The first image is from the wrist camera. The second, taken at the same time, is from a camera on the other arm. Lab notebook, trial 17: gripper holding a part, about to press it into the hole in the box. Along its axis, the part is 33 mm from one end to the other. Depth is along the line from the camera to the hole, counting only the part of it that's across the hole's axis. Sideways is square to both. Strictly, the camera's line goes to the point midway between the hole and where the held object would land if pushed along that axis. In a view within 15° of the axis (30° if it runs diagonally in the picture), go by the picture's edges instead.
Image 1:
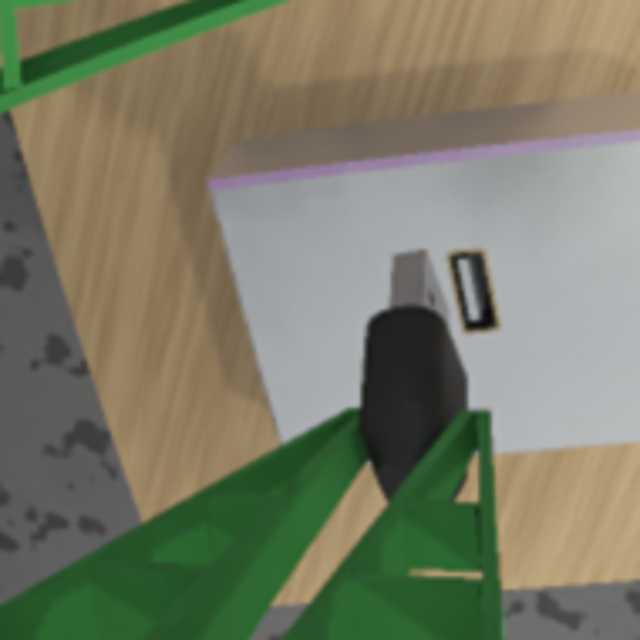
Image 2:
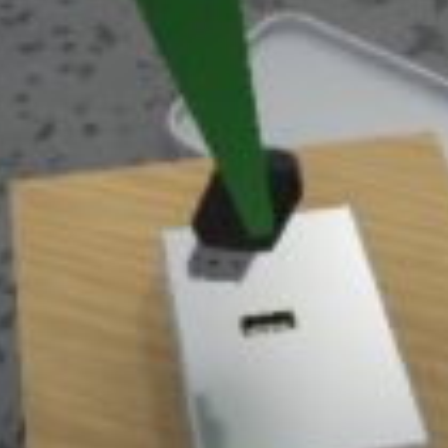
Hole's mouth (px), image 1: (473, 291)
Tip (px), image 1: (421, 282)
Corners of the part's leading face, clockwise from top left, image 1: (392, 253), (426, 247), (450, 311), (417, 316)
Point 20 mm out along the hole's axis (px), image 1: (448, 362)
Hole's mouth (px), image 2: (268, 322)
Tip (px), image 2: (213, 274)
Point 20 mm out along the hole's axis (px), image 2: (272, 269)
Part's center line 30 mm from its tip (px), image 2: (264, 170)
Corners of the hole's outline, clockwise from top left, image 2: (239, 317), (292, 309), (296, 327), (243, 335)
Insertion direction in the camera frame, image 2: [-0.02, 0.68, 0.74]
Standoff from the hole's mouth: 22.1 mm
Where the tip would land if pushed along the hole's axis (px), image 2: (212, 332)
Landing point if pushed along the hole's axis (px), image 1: (453, 209)

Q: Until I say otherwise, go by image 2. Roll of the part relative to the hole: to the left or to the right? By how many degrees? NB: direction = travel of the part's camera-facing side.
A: Right, 1°

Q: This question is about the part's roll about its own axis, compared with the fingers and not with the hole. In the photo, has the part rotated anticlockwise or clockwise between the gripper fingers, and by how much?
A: It has rotated 4° anticlockwise between the fingers.

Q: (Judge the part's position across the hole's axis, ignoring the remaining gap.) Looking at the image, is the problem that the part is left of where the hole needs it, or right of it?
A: It's left of it.

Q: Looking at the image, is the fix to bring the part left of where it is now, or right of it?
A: The fix is to bring it right.

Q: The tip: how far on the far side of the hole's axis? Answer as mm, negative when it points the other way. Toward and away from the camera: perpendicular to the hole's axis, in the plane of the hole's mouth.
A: -3.5

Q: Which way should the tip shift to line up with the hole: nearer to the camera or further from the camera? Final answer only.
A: Further

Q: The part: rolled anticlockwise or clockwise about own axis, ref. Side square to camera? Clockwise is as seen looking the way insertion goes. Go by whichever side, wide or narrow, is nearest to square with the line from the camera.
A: Anticlockwise

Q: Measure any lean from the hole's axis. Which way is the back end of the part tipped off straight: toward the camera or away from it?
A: The back end is tipped away from the camera.

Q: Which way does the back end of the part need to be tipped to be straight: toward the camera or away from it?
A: The back end needs to be tipped toward the camera.

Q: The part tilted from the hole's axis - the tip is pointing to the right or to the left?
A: Left

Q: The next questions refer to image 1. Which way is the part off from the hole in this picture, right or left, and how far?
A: Left, 7.0 mm
